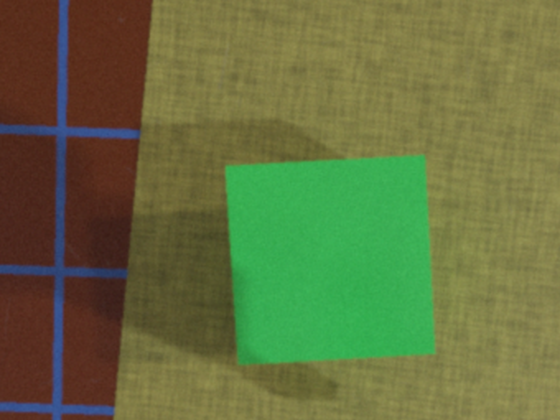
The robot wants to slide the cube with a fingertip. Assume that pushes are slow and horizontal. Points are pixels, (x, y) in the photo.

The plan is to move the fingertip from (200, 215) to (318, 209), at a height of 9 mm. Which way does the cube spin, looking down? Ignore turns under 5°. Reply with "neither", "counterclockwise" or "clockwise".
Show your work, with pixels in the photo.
In the photo, it goes mostly right.
The center of mass is at (336, 266). Projected to the push's height, it's at (339, 269).
The push's line passes above the center of mass.
Pushing right, above the center of mass, turns it clockwise.
Answer: clockwise
